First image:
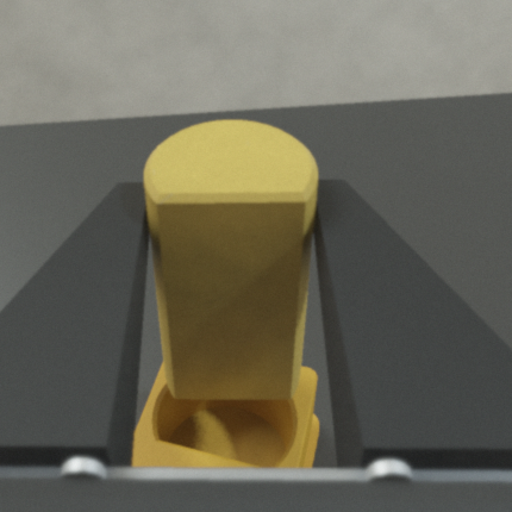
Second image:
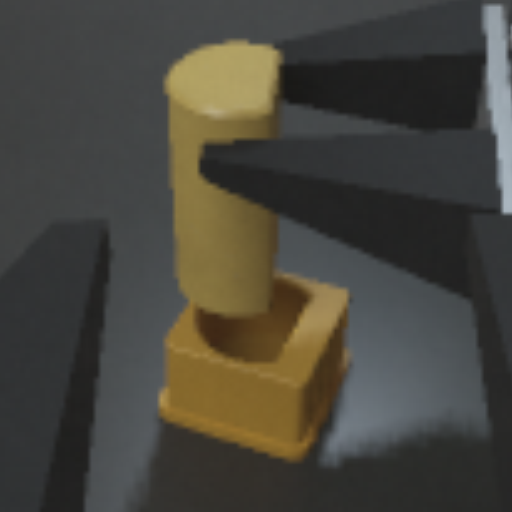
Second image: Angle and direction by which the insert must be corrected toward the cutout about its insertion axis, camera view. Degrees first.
15° clockwise
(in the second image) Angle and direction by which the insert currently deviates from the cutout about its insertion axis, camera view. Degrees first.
15° counterclockwise
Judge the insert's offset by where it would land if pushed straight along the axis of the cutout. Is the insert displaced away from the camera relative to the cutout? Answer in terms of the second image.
Yes
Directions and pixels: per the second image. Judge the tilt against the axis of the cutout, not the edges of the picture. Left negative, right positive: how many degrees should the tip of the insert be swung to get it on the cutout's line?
-2°
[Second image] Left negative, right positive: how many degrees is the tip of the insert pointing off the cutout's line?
2°
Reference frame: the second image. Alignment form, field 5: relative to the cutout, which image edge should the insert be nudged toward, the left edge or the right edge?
Right edge
